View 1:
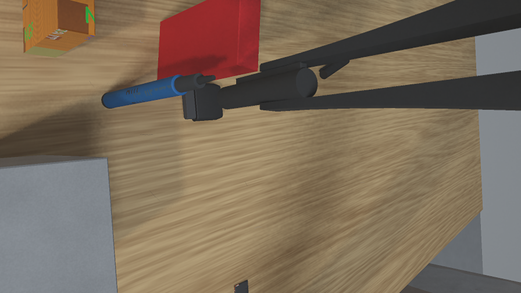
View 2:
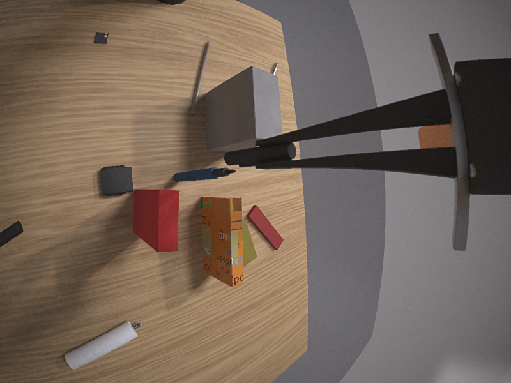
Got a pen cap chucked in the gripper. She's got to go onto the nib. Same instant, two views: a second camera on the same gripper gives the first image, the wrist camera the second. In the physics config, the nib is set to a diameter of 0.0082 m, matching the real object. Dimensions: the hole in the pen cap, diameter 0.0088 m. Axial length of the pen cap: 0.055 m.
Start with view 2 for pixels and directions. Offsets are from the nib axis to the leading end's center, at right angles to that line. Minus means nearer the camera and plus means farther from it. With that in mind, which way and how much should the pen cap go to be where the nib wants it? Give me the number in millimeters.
+4.8 mm

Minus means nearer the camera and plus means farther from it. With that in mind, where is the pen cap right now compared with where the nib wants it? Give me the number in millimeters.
-4.8 mm

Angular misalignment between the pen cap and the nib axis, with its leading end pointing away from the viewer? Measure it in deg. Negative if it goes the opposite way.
-9

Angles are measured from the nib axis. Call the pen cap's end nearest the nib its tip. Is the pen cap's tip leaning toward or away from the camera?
It's leaning toward the camera.
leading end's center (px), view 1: (226, 98)
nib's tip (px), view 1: (213, 77)
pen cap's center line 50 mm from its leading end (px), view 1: (296, 84)
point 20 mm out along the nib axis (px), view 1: (242, 71)
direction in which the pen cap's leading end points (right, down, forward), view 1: [-0.60, -0.01, 0.80]
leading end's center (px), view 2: (228, 158)
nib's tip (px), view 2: (234, 171)
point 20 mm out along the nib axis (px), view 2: (251, 169)
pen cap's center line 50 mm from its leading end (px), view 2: (284, 151)
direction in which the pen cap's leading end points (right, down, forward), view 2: [-0.78, 0.01, 0.62]
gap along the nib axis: 1.3 mm
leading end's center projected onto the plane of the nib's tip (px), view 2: (227, 158)
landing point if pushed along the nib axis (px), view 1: (224, 98)
